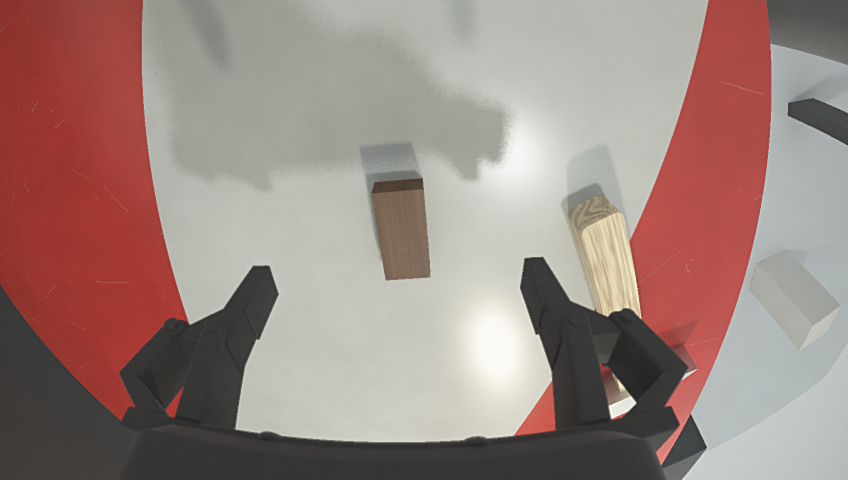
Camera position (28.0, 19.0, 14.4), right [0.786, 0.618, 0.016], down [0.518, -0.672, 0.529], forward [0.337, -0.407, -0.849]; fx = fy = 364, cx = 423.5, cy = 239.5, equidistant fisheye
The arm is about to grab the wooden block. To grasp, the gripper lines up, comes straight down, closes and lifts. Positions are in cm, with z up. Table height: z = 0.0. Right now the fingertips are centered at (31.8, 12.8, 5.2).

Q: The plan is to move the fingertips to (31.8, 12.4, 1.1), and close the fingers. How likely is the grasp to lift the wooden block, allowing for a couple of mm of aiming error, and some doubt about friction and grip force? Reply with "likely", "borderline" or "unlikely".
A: borderline
